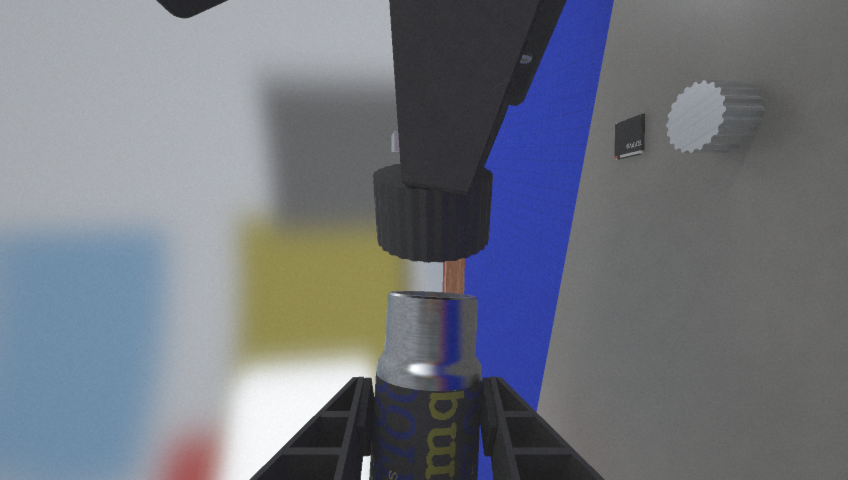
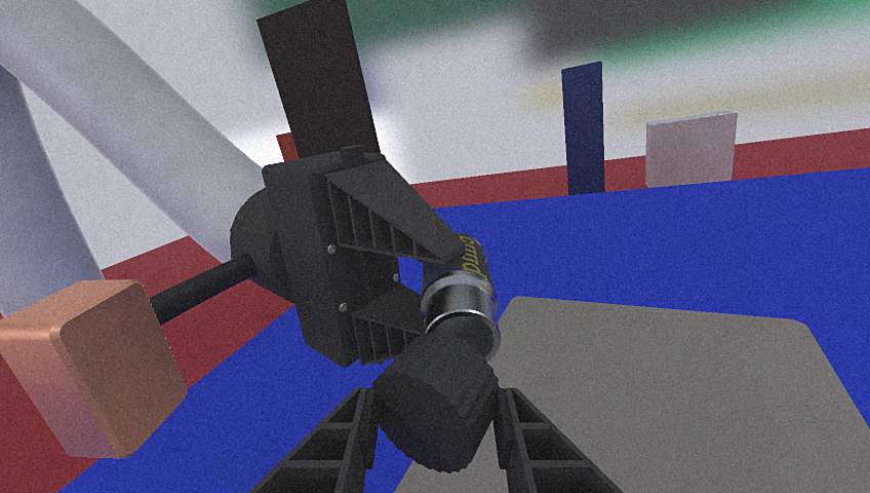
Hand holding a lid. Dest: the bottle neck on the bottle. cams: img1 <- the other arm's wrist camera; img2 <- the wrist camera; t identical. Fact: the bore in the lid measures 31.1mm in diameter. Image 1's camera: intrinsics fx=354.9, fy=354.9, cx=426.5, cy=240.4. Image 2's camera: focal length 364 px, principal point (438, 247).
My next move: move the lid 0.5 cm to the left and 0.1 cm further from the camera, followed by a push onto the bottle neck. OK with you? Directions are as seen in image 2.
No. That move goes the wrong way. Swing the lid's rear end 29 deg to the right and 4 deg further from the camera, pivoting on its leading end. Shift the lid 0.5 cm to the right and 0.1 cm further from the camera. Then push it straight on.
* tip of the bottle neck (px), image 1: (432, 294)
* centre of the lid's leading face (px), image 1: (432, 237)
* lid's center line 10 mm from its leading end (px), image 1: (432, 207)
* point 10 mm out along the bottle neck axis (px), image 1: (434, 263)
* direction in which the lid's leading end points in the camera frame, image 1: [0.01, 0.91, 0.41]
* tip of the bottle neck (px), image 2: (462, 342)
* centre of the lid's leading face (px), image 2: (450, 377)
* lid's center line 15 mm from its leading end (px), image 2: (427, 410)
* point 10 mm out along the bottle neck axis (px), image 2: (464, 361)
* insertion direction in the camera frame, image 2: [0.00, -0.44, 0.90]
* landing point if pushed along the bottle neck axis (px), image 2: (449, 340)
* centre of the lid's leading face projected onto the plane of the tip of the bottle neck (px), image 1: (429, 294)

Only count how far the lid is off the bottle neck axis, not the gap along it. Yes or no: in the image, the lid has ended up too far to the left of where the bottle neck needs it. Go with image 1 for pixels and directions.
Yes
